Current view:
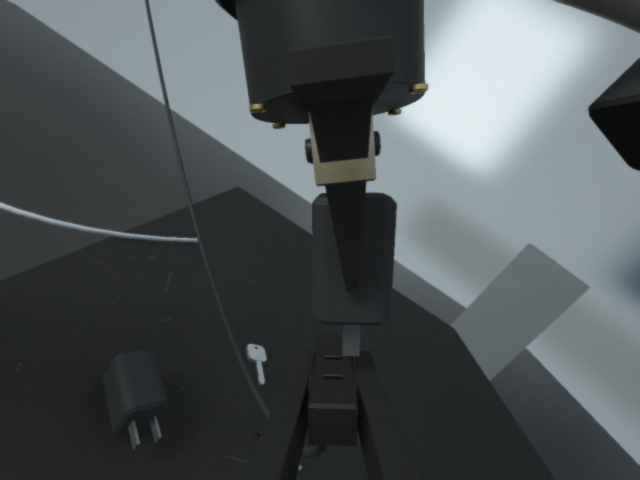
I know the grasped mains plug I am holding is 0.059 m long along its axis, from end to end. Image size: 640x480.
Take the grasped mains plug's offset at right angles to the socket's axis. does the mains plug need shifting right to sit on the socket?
no
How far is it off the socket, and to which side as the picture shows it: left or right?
6.5 mm to the right
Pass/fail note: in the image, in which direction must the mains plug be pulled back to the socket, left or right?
Left
